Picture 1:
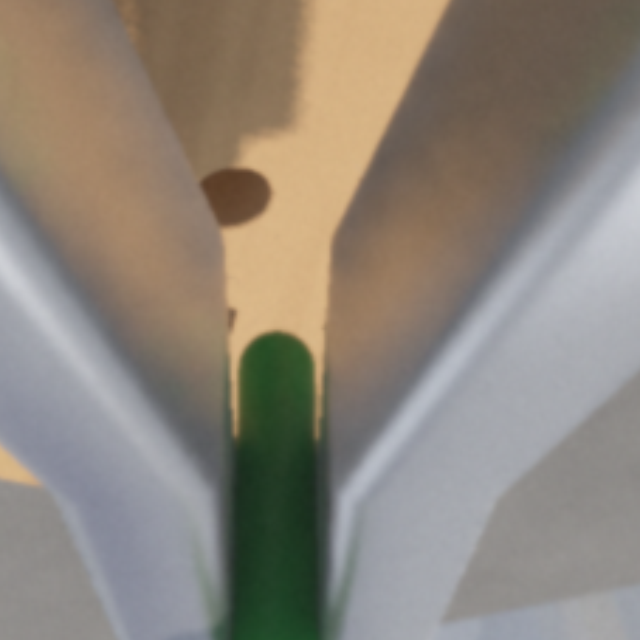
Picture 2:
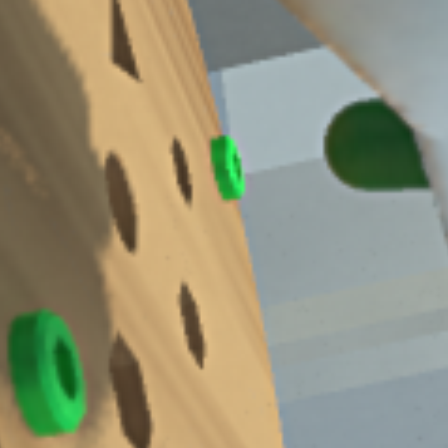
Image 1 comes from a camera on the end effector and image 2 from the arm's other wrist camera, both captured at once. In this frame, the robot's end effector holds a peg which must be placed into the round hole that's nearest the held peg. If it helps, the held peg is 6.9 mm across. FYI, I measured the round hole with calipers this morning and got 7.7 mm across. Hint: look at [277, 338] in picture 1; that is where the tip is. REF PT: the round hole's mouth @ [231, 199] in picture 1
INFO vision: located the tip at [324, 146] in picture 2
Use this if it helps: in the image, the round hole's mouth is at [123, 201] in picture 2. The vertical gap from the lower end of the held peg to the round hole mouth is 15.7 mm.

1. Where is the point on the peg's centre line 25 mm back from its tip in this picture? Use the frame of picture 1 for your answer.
[275, 596]

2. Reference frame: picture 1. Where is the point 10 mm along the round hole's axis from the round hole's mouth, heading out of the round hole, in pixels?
[251, 284]

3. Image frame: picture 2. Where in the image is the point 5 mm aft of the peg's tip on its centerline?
[391, 144]

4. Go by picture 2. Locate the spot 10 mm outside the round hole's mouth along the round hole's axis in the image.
[251, 173]

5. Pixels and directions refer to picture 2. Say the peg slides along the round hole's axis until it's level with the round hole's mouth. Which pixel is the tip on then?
[124, 191]

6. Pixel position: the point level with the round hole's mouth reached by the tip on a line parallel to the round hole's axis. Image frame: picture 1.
[244, 202]

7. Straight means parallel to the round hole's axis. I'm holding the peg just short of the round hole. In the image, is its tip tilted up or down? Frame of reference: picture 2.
Up

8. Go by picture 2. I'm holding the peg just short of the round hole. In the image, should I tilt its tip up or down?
Down
